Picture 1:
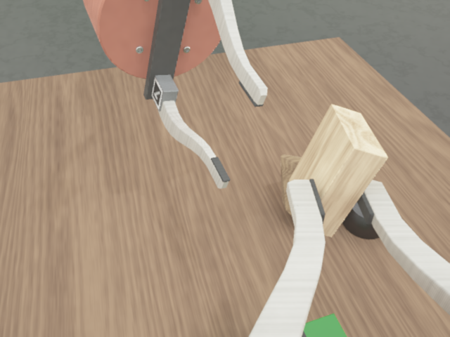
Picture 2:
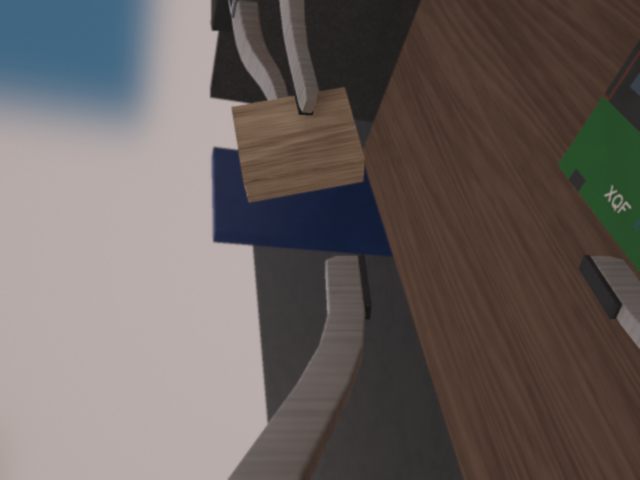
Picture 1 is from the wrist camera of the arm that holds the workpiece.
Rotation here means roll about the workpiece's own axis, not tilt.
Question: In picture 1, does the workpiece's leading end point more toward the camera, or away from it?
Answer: away

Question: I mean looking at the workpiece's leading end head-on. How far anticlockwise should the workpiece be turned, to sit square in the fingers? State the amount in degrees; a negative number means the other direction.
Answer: -18
